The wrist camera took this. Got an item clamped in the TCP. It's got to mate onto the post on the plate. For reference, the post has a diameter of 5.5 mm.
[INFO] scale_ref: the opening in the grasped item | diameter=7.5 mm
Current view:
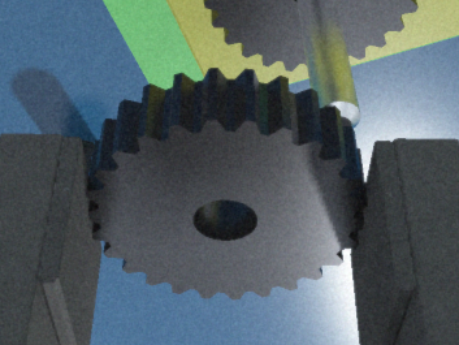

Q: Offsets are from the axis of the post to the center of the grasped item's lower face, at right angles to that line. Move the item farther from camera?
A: No

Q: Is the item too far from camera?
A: Yes

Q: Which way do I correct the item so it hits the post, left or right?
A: right

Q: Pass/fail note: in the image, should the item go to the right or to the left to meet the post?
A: To the right

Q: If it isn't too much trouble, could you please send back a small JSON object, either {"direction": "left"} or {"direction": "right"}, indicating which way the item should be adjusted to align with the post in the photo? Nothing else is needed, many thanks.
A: {"direction": "right"}

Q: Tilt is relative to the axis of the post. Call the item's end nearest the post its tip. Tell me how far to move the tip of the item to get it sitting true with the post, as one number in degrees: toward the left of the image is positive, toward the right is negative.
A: 2°

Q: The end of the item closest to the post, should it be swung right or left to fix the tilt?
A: It should be swung left.

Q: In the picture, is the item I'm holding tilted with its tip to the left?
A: No
